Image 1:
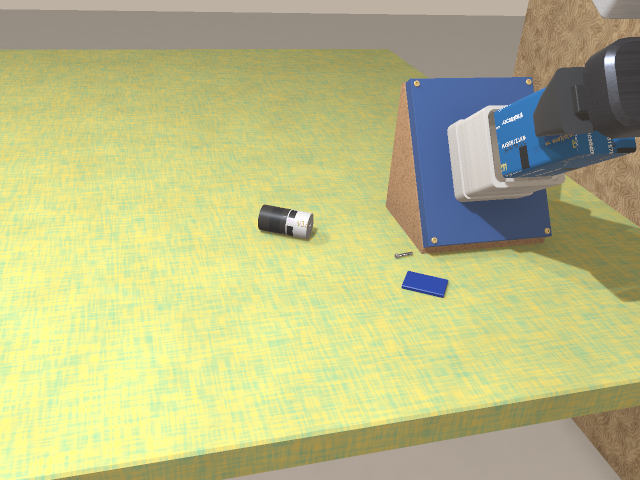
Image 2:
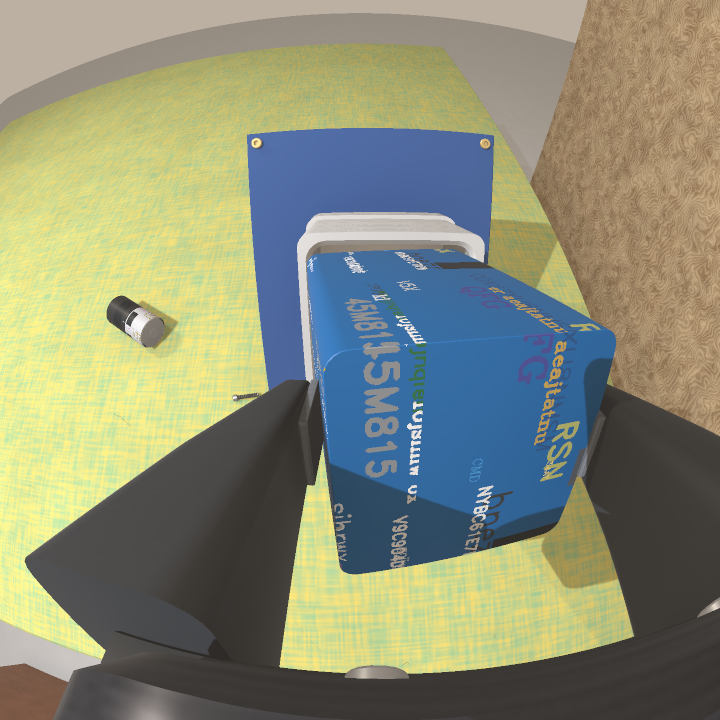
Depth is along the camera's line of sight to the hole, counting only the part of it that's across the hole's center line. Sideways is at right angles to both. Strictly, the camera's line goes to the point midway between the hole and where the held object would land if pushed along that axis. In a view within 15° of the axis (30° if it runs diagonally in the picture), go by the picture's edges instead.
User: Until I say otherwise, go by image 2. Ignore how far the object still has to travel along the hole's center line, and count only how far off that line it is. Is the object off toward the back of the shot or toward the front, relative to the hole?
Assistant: Toward the front
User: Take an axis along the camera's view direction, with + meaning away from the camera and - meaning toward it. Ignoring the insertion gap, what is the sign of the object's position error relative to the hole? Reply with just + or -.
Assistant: -
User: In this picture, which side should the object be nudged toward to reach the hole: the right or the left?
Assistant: It should be nudged toward the right.
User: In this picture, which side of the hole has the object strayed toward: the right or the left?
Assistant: It has strayed toward the left.
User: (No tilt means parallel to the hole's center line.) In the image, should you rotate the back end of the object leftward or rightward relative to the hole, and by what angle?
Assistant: Leftward, 7°
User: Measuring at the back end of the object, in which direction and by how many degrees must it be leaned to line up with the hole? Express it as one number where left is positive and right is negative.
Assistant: +7°
